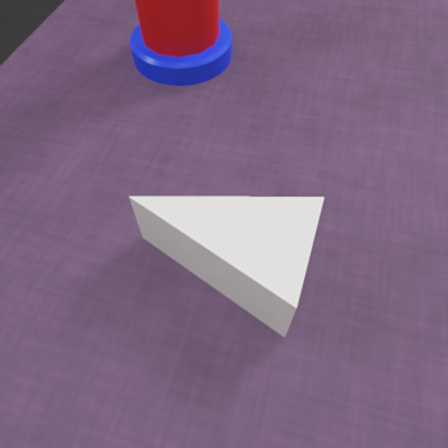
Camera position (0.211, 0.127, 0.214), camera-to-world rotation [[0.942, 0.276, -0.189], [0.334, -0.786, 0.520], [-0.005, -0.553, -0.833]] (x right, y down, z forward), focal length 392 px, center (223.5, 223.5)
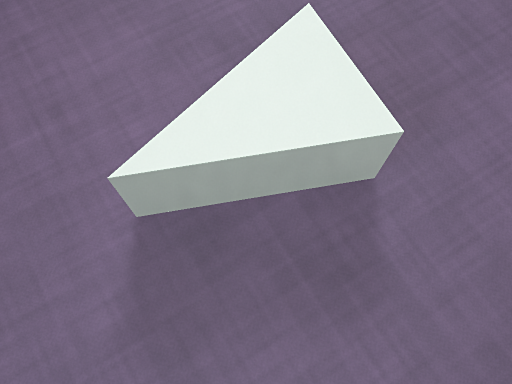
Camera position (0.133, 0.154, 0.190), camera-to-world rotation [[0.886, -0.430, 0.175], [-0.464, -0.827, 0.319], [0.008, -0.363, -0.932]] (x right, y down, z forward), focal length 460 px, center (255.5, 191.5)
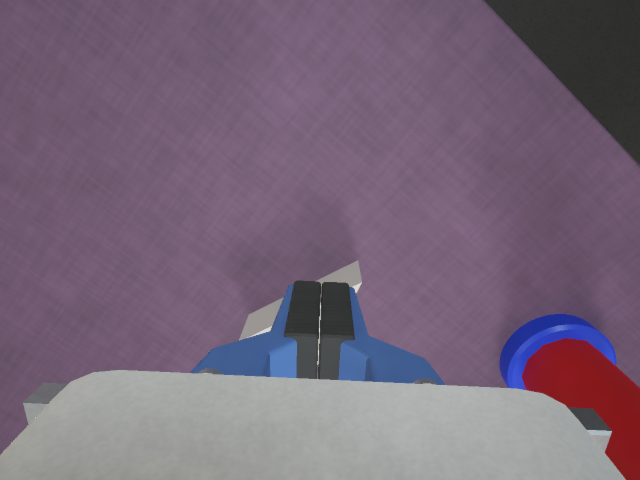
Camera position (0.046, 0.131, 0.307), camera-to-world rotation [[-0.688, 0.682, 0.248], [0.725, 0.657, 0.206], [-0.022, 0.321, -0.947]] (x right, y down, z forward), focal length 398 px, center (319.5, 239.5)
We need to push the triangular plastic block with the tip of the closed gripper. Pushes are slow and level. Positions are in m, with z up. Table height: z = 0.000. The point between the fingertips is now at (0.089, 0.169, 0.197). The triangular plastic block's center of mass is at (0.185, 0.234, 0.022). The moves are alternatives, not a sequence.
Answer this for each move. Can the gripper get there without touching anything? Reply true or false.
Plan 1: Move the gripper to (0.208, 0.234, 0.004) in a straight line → false
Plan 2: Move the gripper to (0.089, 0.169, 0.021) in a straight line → true
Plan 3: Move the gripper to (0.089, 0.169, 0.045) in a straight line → true
